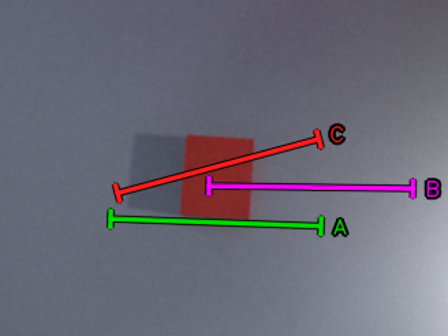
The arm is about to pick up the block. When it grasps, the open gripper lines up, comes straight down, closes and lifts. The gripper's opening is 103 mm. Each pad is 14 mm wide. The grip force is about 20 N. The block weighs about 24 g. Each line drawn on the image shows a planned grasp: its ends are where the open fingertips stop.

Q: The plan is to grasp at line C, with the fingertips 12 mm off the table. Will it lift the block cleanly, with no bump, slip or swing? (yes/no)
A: yes
